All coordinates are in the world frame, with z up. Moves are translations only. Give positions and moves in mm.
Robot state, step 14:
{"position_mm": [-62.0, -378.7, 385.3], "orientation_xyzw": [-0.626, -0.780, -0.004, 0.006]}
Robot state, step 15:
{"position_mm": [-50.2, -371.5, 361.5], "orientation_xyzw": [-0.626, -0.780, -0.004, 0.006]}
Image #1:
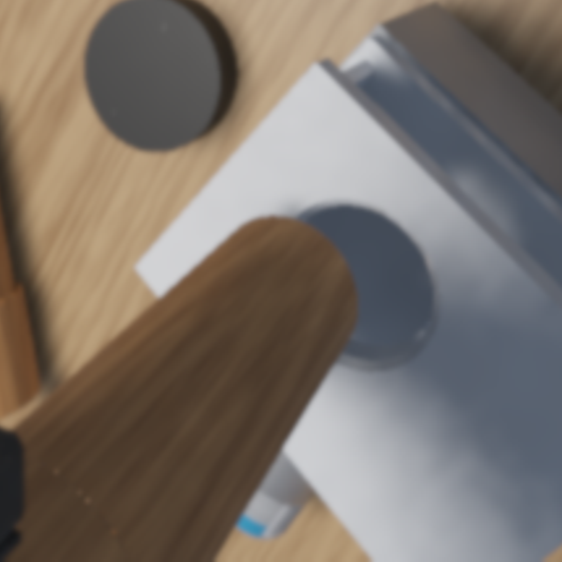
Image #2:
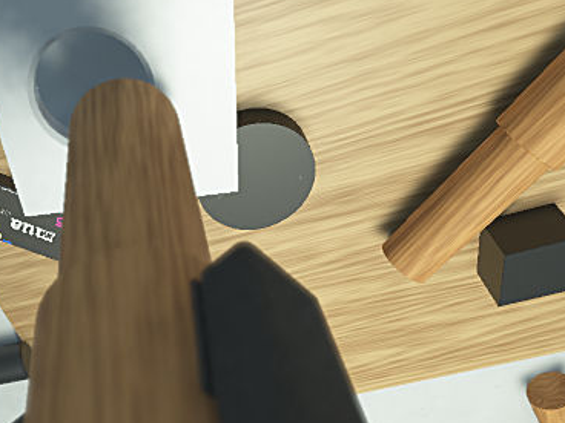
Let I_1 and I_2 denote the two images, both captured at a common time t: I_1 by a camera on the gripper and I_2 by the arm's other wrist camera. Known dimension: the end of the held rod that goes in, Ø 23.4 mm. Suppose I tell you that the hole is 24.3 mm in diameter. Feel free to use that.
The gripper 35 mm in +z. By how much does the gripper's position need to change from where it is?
[0.0, 0.0, 35.0]
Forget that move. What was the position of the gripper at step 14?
[-62.0, -378.7, 385.3]
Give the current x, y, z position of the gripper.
[-50.2, -371.5, 361.5]
